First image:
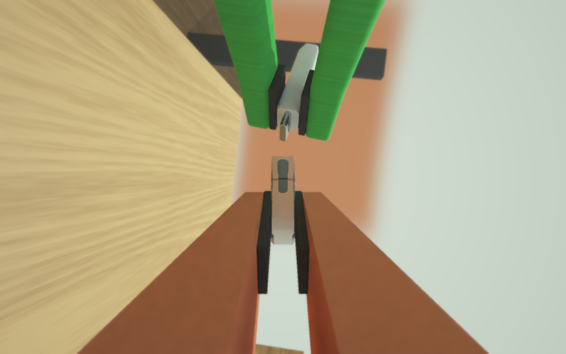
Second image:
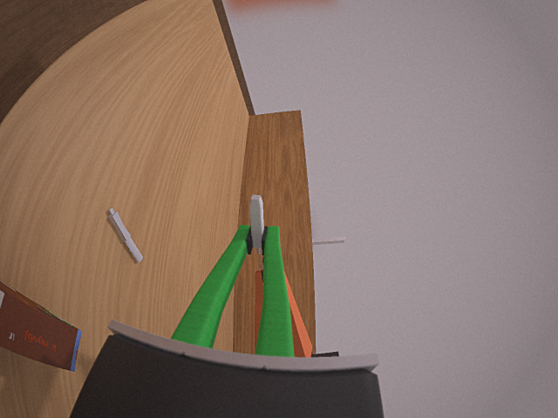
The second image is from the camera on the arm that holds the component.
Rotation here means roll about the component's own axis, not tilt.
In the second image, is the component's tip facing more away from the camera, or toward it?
away
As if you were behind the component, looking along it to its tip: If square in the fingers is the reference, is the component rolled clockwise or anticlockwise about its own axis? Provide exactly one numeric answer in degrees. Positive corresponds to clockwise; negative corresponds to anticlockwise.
0
